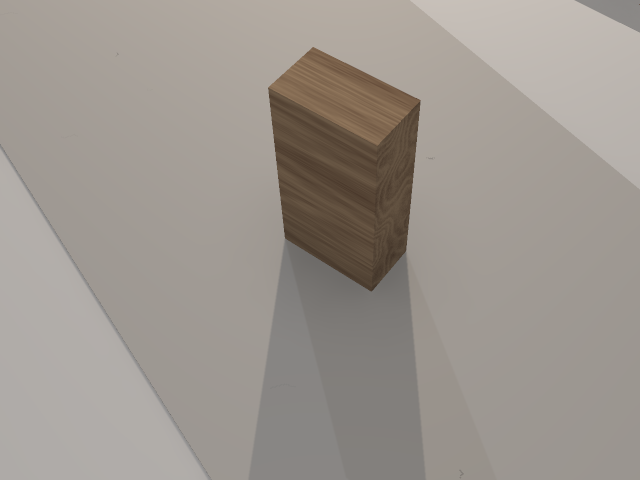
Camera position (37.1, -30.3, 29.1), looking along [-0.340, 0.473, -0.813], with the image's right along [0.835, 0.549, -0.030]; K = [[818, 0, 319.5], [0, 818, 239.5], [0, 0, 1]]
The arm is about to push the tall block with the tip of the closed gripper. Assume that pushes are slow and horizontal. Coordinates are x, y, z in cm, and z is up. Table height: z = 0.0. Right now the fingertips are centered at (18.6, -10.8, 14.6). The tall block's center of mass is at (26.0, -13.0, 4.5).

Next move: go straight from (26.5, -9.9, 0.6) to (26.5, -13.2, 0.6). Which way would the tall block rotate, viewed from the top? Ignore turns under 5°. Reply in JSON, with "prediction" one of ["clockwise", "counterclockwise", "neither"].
{"prediction": "clockwise"}
